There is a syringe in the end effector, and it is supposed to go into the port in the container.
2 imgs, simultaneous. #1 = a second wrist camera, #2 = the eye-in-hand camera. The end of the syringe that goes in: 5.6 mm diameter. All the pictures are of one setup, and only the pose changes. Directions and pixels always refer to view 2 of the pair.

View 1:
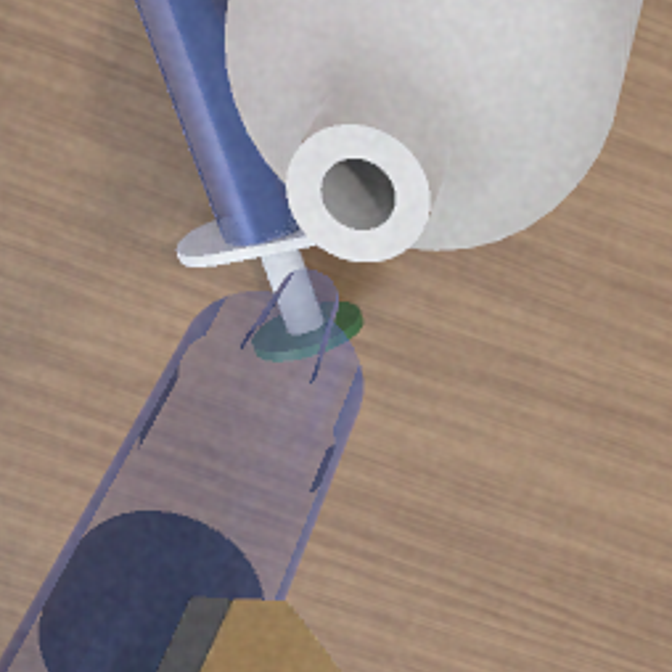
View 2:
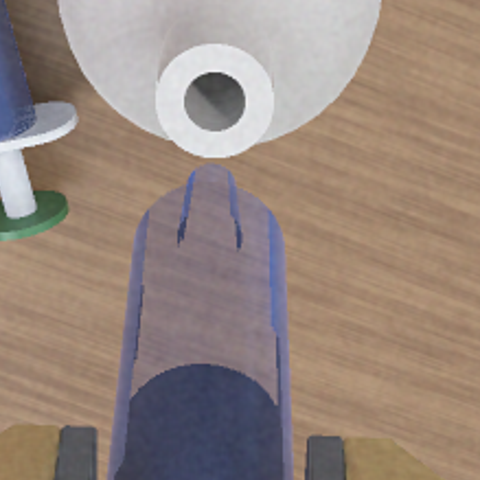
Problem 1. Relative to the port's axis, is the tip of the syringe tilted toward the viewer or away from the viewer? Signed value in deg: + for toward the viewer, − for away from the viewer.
0
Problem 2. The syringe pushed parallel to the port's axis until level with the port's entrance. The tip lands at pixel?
(214, 102)
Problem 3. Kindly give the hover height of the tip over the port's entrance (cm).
2.1 cm

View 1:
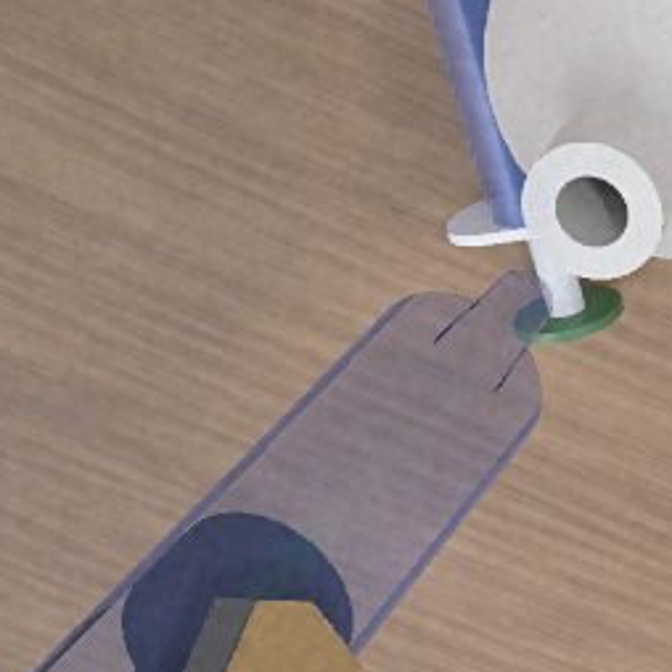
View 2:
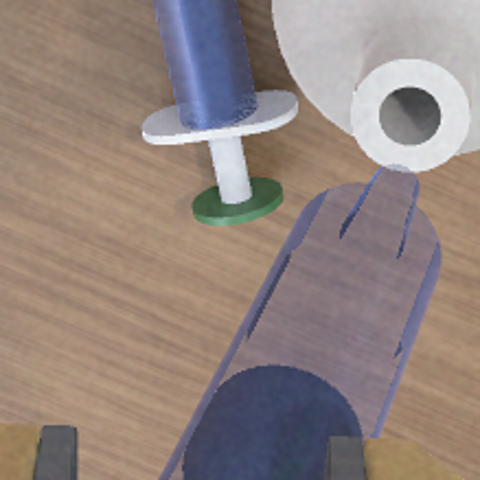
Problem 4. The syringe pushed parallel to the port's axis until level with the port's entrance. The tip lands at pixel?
(412, 96)
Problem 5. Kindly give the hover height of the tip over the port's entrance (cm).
2.2 cm
